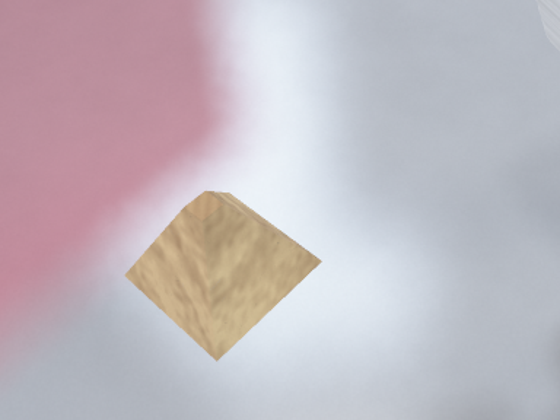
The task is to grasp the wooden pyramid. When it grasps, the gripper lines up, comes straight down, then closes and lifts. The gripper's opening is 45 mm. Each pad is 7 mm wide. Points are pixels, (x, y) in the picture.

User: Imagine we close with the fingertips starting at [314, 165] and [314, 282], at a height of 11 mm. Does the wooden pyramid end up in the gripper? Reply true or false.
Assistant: false
